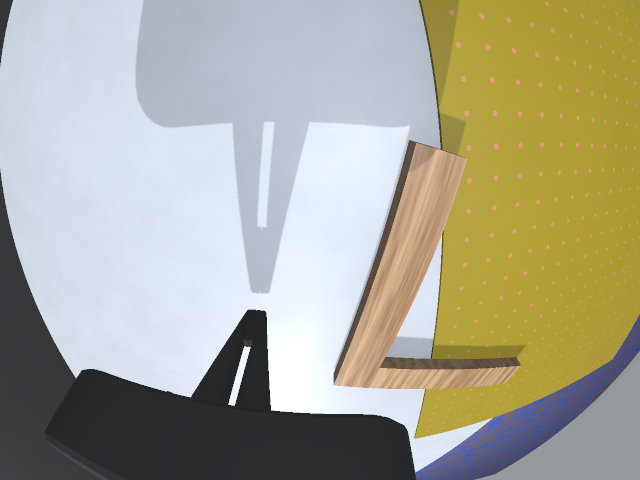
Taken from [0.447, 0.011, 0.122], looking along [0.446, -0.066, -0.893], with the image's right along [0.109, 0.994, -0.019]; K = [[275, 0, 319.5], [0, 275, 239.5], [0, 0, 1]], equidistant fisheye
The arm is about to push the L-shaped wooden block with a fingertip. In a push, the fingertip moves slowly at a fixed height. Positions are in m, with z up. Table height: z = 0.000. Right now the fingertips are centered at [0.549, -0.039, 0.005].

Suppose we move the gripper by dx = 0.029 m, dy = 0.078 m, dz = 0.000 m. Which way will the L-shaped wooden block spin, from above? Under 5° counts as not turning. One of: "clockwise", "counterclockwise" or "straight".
straight
